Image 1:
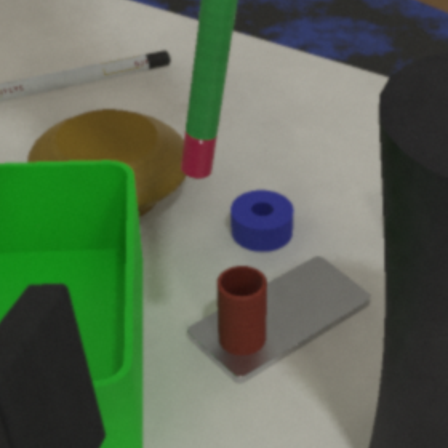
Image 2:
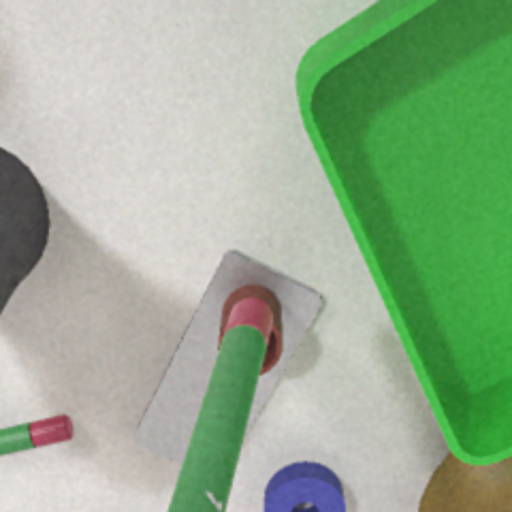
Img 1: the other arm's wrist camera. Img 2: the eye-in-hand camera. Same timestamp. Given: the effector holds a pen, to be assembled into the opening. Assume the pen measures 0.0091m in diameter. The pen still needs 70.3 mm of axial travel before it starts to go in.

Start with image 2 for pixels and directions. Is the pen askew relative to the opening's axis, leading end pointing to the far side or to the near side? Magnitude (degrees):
7 deg to the near side

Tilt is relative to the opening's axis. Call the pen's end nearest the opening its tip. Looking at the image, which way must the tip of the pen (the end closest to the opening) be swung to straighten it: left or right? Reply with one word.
left

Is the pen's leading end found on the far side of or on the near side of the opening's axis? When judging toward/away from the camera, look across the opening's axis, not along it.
Near side

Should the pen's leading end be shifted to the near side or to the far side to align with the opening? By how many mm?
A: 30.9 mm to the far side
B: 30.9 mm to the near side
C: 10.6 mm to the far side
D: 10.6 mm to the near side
A

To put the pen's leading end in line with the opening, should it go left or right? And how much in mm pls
0.2 mm left
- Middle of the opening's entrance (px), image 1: (242, 281)
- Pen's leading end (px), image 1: (195, 172)
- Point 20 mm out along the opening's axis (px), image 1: (241, 240)
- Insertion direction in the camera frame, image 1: [-0.09, 0.71, 0.70]
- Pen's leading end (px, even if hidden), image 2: (252, 316)
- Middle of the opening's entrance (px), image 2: (250, 347)
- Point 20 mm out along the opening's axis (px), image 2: (249, 372)
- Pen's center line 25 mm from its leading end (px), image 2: (236, 371)
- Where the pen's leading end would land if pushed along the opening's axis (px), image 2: (255, 234)
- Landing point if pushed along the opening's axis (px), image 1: (203, 337)

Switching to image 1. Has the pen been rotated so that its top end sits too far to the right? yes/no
yes

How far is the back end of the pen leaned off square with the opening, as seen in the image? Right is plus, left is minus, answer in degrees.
9°
